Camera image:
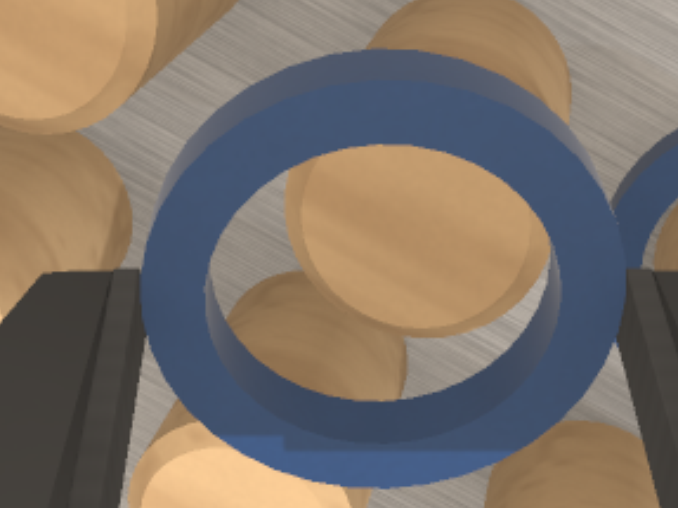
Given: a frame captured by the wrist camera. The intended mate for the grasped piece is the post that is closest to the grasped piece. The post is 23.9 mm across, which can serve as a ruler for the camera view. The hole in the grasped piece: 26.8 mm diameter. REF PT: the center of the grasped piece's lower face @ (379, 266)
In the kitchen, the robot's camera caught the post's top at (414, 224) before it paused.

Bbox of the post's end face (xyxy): [301, 113, 529, 327]
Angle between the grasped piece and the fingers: 6°
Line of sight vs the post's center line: 23°
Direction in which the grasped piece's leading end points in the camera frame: [0.00, -0.58, 0.82]
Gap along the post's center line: 10.7 mm
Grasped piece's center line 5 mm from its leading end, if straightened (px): (368, 292)
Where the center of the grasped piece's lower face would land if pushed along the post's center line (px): (400, 216)
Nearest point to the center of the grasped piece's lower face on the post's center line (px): (394, 275)
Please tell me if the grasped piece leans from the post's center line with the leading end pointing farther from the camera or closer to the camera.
Closer
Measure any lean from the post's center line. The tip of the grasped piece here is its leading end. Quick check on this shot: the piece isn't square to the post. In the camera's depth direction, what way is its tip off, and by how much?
Toward the camera, 4°
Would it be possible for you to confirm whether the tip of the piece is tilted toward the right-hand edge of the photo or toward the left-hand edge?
It is tilted toward the left-hand edge.
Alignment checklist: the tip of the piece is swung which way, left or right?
left
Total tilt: 14°
